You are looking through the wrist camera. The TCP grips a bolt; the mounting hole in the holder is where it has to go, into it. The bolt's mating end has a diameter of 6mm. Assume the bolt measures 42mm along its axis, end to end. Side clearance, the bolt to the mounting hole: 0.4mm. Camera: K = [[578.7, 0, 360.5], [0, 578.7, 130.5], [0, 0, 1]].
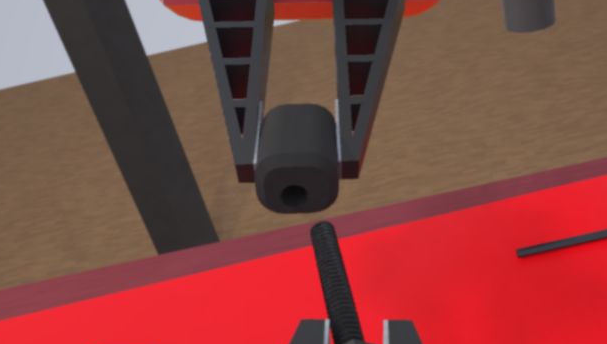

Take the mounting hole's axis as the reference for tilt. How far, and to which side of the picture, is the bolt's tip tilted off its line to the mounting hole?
9° to the left
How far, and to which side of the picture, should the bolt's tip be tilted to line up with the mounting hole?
9° to the right
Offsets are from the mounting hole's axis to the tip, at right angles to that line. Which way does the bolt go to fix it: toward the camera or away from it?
Toward the camera, 3.0 mm.
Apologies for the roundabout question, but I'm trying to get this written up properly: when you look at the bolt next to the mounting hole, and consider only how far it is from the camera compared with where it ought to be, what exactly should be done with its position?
Move it closer to the camera
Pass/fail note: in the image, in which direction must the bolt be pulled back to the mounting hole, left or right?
Left
